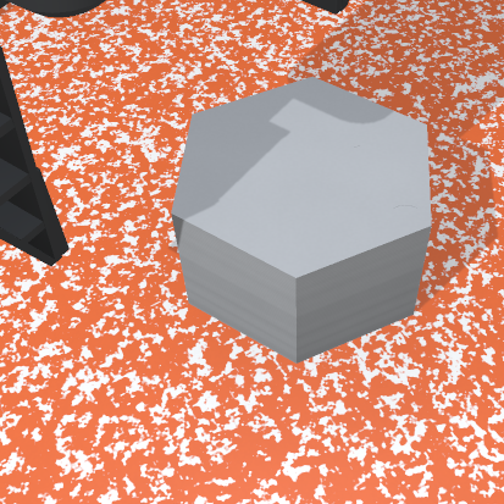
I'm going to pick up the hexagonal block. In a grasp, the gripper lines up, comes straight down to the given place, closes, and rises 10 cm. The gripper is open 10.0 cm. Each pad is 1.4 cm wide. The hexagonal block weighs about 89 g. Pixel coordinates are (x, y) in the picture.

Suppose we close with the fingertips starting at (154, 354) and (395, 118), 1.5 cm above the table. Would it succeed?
Yes.
